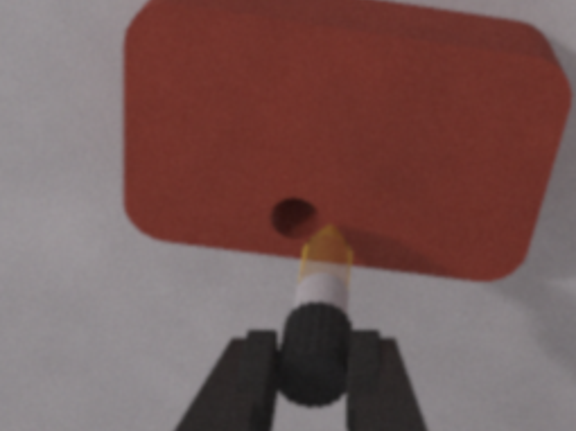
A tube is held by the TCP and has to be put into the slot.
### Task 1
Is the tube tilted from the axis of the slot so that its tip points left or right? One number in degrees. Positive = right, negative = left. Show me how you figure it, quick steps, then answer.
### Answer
Tip at (330, 229)
30 mm back along its center line: (320, 312)
If it were straight, that would be at (321, 312)
The difference has a component of 0.7 px left
At about 4.79 px/mm, that's 0.7 / 4.79 = 0.1 mm
Its back end leans asin(0.1 / 30) = 0° that way
Final answer: 0
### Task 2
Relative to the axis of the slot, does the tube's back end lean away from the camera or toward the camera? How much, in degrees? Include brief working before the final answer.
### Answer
If it were straight, the tube would be seen about 35° from end-on
It's seen about 35° from end-on
Its back end leans 35 - 35 = 0°
Final answer: 0°
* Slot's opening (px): (294, 218)
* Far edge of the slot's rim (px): (292, 238)
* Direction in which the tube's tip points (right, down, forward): [0.01, -0.45, 0.89]
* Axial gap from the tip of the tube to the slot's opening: 2.5 mm
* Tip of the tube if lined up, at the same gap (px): (293, 224)
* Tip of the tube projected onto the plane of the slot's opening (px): (331, 223)
